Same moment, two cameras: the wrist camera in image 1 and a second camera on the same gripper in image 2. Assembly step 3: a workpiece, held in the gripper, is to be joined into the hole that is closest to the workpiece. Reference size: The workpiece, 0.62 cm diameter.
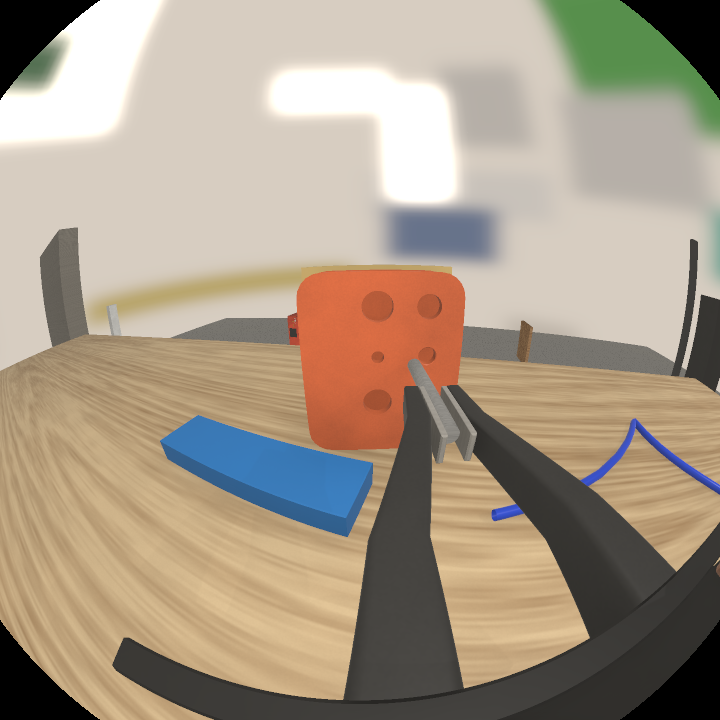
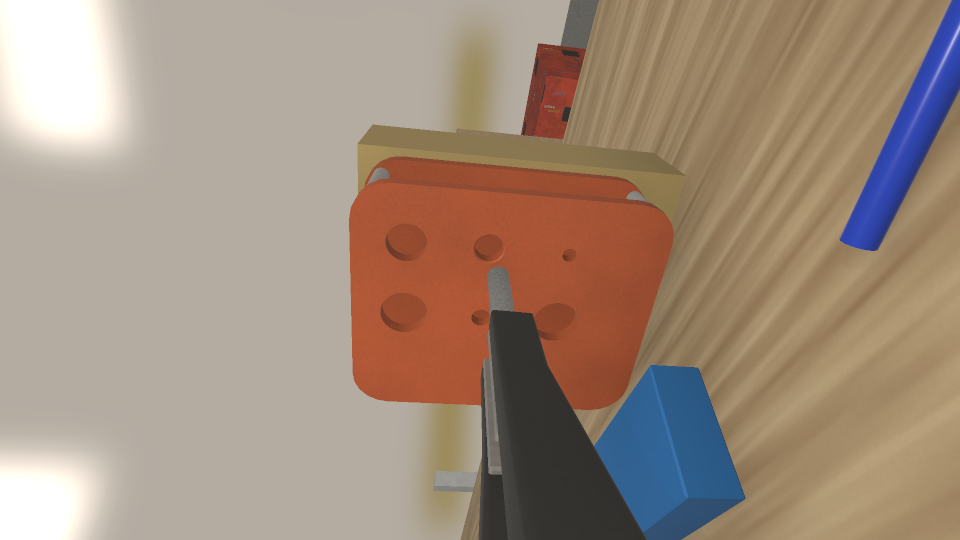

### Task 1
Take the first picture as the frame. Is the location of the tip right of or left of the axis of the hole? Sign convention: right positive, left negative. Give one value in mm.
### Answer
-6.8
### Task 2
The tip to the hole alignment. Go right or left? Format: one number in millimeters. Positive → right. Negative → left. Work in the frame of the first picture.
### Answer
6.8
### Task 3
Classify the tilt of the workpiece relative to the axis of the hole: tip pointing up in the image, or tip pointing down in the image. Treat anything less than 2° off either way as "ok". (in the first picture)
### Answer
ok
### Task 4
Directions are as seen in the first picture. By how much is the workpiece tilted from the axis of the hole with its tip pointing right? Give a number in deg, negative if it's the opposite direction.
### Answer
1
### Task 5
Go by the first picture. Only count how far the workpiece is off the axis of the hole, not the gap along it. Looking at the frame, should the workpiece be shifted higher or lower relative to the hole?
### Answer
Higher
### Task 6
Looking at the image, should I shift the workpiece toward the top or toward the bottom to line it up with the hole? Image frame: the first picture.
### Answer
Shift it toward the top of the image.
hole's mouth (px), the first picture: (427, 356)
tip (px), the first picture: (414, 365)
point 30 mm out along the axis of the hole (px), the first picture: (445, 382)
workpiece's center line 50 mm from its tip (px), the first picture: (443, 422)
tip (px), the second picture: (497, 275)
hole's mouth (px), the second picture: (489, 249)
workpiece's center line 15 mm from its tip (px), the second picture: (501, 303)
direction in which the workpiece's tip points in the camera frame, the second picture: [-0.04, -0.47, 0.88]
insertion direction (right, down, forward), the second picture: [-0.06, -0.46, 0.88]
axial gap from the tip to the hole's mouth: 3.1 mm
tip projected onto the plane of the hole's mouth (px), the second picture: (497, 270)
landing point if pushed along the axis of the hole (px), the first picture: (412, 362)
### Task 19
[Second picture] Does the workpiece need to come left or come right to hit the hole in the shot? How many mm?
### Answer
Left, 1.3 mm
